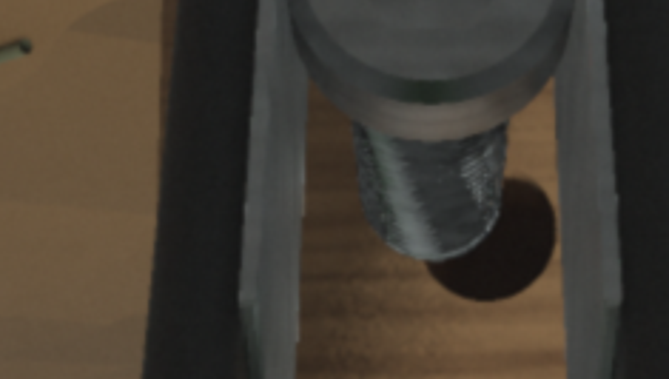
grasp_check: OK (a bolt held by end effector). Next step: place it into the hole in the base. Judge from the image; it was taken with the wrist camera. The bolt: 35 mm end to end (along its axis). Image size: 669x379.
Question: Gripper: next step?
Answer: Tilt the bolt's tail end 9 degrees left and 6 degrees toward the bottom of the picture, pivoting on its leading end. Shift the bolt 1.4 mm right. Then push it straight in.
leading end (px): (430, 193)
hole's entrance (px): (486, 231)
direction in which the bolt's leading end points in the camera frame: [0.00, 0.35, 0.94]
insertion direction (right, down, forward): [0.16, 0.26, 0.95]

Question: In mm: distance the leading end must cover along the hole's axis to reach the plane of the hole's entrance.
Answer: Hard to tell when looking along the axis: about 9 to 24 mm. A side view would settle it.
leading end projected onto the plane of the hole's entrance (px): (464, 231)
